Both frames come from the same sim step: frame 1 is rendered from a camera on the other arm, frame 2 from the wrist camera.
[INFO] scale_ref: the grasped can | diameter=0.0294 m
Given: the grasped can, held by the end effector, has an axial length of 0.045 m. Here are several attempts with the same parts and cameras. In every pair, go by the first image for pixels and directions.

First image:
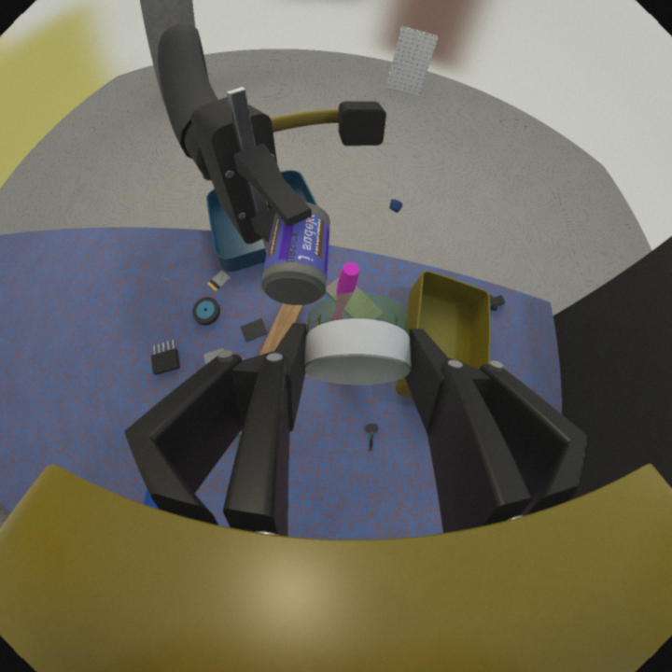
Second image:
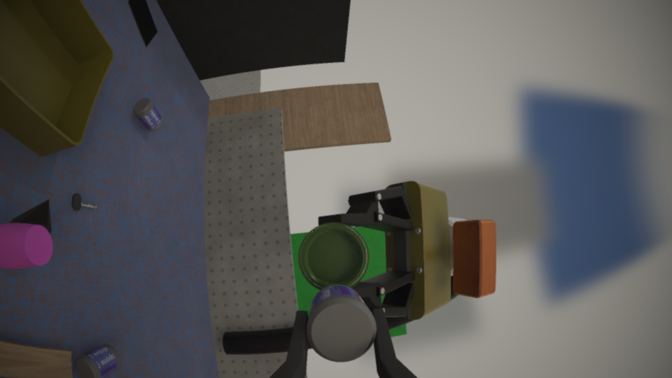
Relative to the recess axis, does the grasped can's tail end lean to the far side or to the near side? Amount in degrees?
Near side, 3.0°

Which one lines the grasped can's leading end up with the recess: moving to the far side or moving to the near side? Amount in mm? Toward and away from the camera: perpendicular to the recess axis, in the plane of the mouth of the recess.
0.0 mm

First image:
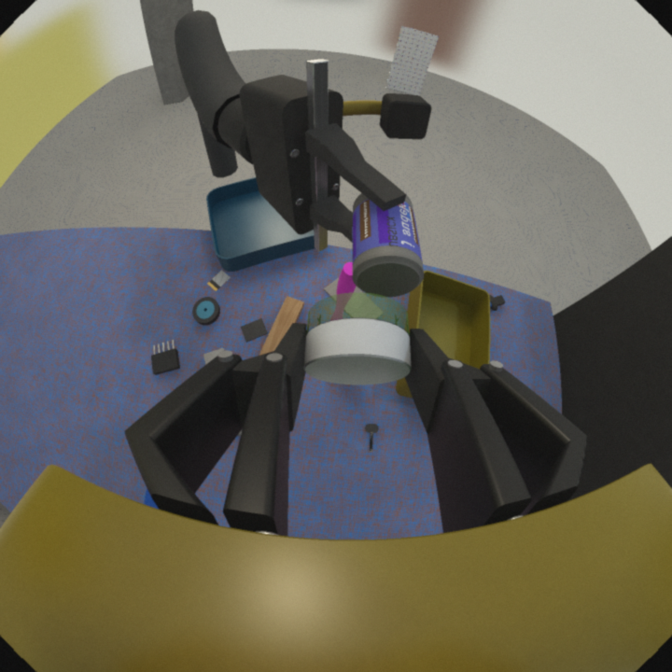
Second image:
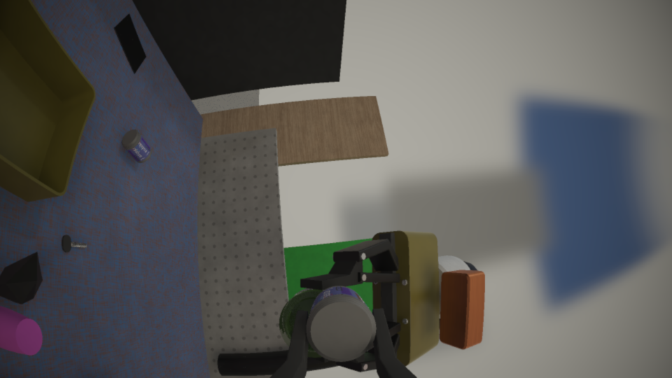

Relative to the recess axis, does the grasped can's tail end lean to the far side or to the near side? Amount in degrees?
Near side, 1.4°

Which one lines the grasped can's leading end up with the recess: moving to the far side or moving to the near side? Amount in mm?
Far side, 13.0 mm
